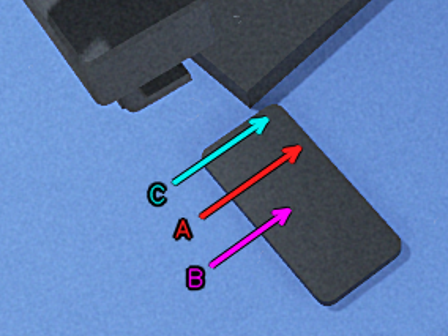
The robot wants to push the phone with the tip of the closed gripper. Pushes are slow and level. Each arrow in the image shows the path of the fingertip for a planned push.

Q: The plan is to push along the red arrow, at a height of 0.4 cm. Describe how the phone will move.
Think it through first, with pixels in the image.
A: The push goes from [202, 216] to [298, 148].
In the image, it goes mostly right.
The center of mass is at [300, 201].
The push's line passes above the center of mass.
Pushing right, above the center of mass, turns it clockwise.
Answer: It slides, and turns clockwise by about 45° (seen from above).
